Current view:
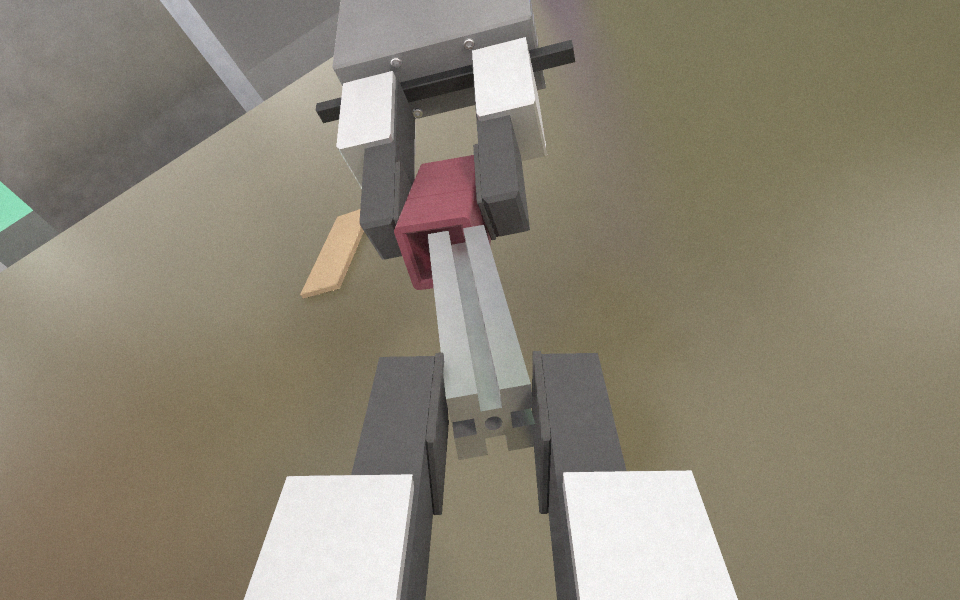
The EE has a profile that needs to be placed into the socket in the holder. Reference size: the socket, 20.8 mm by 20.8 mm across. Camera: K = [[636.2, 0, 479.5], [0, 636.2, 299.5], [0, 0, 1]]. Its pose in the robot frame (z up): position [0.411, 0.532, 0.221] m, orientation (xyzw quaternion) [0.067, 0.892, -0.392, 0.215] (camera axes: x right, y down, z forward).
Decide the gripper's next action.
Swing the profile's tail end 11° left and 9° away from the camera, pivoting on its tip. Roll it 6° counterclockwise, as seen from its tail end. Move the profile 6.9 mm left and 6.2 mm away from the camera. Then push it straight in.
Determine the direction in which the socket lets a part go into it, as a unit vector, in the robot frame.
[0.00, -0.99, -0.12]
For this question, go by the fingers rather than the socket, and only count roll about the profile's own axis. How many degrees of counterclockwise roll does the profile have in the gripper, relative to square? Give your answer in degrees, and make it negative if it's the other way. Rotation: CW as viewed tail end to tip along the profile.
6
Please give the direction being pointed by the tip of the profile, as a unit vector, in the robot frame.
[0.24, -0.96, -0.12]
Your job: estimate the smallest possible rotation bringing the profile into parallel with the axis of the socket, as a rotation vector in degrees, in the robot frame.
[0, 2, -14]
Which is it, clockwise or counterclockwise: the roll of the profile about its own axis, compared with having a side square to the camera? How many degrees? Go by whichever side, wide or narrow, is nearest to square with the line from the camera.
Clockwise, 2°
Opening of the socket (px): x=440, y=255
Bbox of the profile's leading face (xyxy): [427, 224, 490, 282]
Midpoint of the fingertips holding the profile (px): x=489, y=387
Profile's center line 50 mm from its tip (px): x=475, y=331
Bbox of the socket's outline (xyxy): [405, 227, 473, 281]
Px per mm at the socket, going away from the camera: 2.2
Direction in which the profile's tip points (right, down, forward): [-0.12, -0.51, 0.85]
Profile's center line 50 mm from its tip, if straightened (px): x=438, y=345
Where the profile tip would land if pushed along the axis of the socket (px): x=461, y=246
